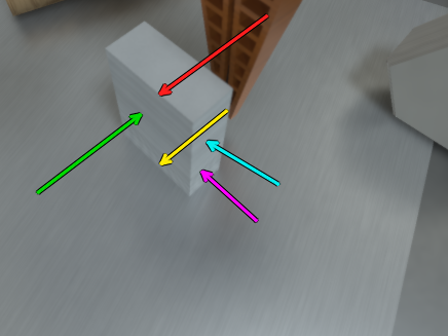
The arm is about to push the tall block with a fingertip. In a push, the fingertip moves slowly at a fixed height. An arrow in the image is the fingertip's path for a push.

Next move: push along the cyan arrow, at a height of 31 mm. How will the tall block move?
It slides along with almost no turn.
